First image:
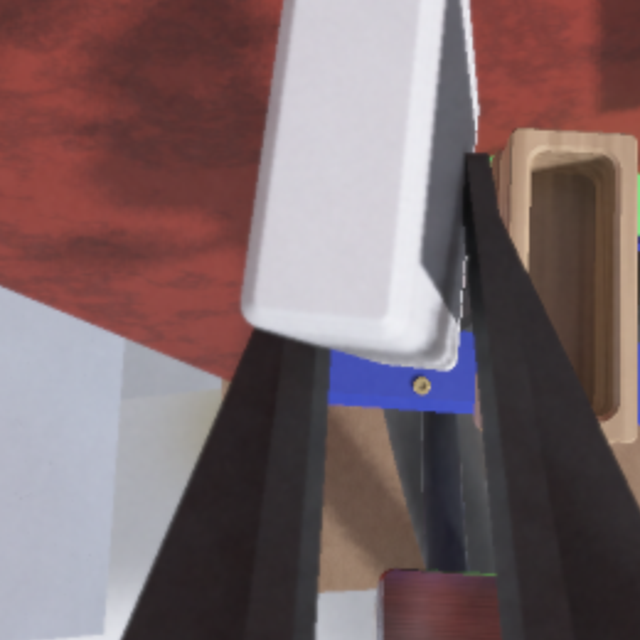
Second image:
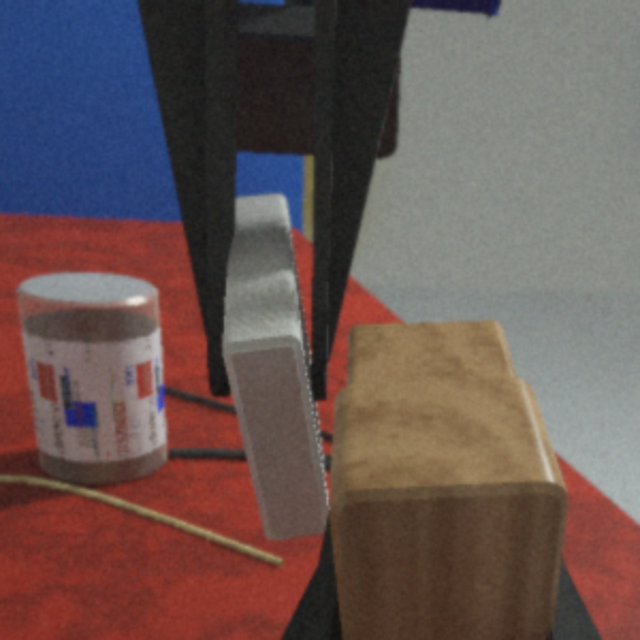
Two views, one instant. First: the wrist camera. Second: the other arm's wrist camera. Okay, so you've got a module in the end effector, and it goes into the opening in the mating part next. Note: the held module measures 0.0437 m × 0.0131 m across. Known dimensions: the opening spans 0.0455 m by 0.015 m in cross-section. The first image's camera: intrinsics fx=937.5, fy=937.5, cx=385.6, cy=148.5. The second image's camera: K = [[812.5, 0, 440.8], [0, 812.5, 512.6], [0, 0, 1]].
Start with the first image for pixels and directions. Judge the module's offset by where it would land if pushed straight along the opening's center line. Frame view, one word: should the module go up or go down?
down
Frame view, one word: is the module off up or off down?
up
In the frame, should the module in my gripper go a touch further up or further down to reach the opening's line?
down
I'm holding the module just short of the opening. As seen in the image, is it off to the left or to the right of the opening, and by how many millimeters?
To the left, 25.2 mm
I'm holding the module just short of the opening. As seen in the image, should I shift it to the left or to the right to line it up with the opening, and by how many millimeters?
To the right, 25.2 mm
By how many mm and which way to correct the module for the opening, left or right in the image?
25.2 mm right
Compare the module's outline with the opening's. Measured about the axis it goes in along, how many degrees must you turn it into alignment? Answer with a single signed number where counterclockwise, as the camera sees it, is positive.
+2 degrees
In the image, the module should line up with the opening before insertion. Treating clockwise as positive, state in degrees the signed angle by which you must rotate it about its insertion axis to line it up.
-2°
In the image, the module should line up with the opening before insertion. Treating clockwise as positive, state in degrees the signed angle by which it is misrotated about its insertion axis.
+2°
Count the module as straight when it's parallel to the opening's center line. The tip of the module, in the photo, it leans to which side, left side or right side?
right
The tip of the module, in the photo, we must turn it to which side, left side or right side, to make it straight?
left
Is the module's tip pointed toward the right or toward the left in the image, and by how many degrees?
Toward the right, 6°
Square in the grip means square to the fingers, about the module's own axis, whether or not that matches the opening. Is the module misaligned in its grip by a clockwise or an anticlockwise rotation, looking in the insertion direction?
Clockwise
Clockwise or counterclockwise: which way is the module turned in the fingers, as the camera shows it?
clockwise
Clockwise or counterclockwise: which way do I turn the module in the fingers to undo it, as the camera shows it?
counterclockwise
